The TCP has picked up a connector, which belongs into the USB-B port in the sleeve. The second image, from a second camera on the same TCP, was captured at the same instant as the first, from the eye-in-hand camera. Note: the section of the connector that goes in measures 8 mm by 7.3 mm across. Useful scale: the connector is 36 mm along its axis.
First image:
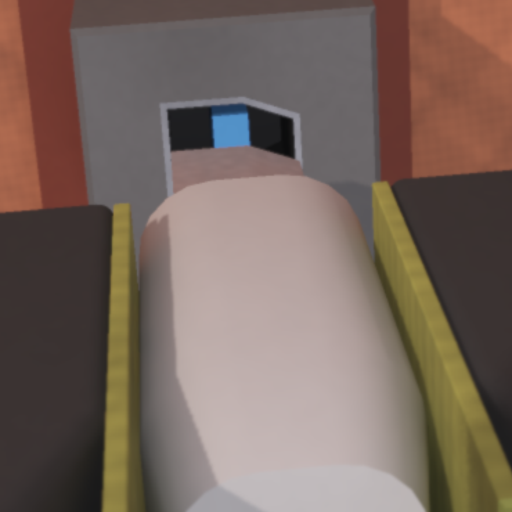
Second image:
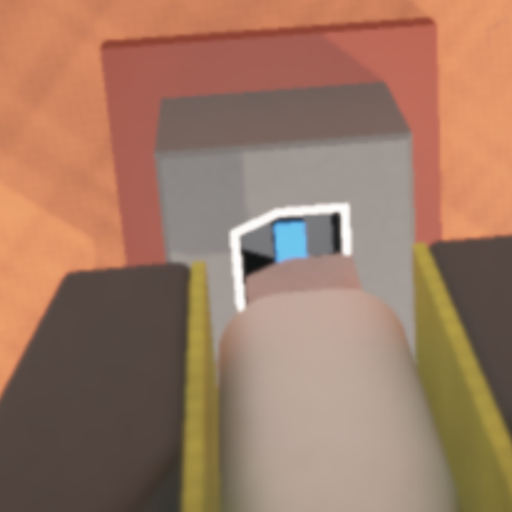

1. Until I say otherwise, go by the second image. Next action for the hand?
It's lined up and straight, so push it straight in.
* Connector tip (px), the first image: (239,209)
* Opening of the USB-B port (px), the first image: (234,167)
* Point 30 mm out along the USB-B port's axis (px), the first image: (274,416)
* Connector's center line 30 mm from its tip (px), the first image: (288,506)
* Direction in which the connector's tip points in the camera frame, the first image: [-0.09, -0.35, 0.93]
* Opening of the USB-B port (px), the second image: (292,267)
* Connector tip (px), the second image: (301,309)
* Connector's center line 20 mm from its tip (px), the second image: (326,463)
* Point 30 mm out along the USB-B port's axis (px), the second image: (329,491)
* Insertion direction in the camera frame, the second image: [-0.09, -0.35, 0.93]
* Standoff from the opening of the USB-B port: 7.1 mm
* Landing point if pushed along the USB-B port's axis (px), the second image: (294,269)
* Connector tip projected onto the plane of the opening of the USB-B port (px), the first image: (231,165)
